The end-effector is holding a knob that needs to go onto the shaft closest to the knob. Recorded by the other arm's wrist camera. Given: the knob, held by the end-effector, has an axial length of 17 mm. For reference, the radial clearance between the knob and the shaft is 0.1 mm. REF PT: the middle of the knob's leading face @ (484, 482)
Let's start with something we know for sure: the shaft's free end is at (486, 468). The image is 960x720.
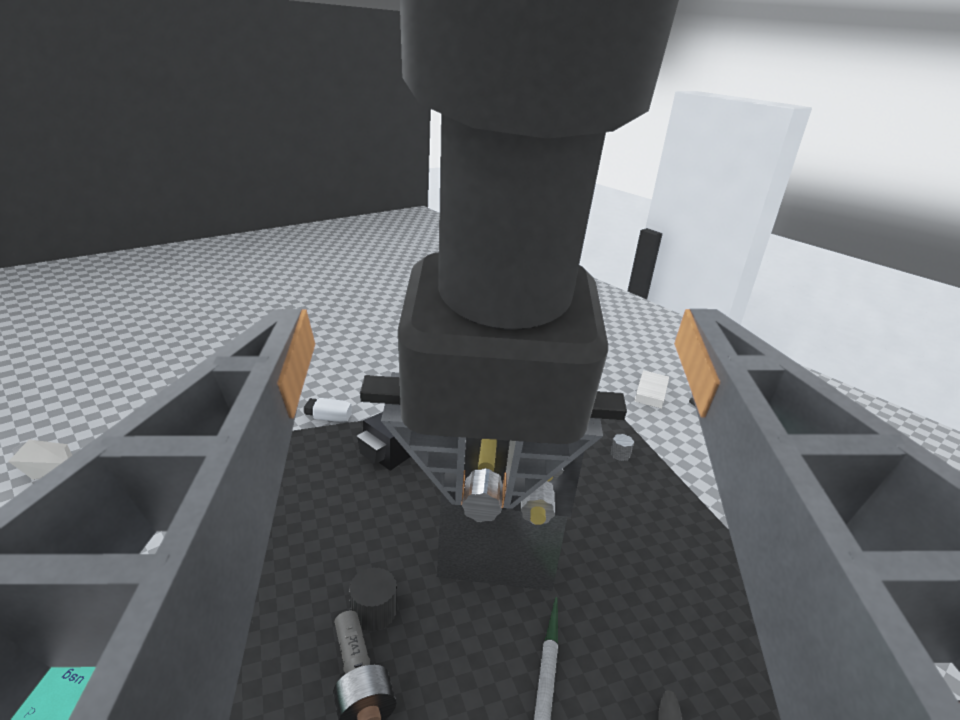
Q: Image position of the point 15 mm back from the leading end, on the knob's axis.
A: (481, 504)
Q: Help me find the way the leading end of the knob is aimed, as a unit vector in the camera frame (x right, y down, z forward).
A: [0.09, -0.49, 0.87]
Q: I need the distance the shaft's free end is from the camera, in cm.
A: 29.4 cm
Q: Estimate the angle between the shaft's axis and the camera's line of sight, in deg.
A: 40 degrees
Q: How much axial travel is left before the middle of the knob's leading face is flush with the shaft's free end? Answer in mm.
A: 10.4 mm
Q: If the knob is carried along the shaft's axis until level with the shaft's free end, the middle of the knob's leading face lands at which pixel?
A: (486, 468)
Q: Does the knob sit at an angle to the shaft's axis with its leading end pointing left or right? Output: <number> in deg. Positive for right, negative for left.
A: 0
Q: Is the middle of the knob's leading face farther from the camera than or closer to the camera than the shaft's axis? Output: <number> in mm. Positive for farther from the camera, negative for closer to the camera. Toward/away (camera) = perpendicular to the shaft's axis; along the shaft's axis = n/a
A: -0.1
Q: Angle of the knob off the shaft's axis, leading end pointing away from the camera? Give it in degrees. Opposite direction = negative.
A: 0
